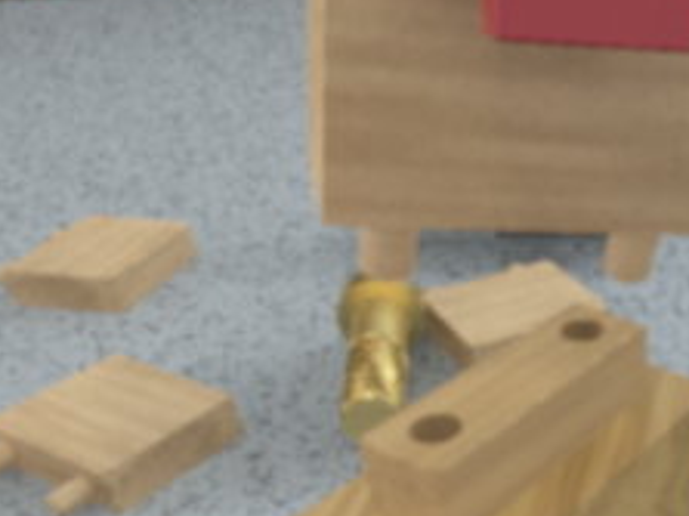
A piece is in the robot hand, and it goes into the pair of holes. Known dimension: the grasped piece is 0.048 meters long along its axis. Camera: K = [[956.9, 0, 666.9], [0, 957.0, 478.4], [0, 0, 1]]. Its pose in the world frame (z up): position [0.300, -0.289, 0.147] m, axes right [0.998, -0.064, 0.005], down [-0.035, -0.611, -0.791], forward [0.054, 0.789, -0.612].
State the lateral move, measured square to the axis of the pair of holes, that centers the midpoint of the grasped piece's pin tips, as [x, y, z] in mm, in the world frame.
[-1.3, 1.9, 0.0]

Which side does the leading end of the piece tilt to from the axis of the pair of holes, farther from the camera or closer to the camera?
Farther

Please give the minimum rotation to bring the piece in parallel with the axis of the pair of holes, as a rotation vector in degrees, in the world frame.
[-9, -14, 0]

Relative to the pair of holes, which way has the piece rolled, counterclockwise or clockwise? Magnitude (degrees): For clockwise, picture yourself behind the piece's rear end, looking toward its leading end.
Clockwise, 35°

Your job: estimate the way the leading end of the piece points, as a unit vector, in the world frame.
[-0.24, 0.15, -0.96]

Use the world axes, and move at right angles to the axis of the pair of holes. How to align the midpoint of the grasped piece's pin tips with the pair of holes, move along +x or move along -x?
-x

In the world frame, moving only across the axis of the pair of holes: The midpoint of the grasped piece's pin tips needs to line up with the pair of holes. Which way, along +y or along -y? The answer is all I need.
+y

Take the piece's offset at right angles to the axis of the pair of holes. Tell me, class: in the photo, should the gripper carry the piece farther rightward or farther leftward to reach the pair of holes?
It should carry it farther leftward.

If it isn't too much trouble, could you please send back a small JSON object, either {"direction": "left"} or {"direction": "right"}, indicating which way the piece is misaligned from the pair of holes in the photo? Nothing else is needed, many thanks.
{"direction": "right"}

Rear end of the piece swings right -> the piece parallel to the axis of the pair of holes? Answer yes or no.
No

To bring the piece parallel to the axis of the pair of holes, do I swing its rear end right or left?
Left

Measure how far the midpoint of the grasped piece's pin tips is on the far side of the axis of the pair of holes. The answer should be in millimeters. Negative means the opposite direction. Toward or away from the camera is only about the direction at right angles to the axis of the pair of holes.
-2.0
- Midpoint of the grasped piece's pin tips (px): (512,271)
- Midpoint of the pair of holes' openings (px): (514,375)
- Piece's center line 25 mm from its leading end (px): (547,67)
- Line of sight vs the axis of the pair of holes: 59°
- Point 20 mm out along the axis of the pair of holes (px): (498,230)
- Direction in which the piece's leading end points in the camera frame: [-0.25, 0.68, 0.69]
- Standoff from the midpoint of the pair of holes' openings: 15.7 mm
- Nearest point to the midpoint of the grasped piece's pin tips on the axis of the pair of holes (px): (502,264)
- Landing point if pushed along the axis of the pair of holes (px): (523,382)
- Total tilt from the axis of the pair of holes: 16°
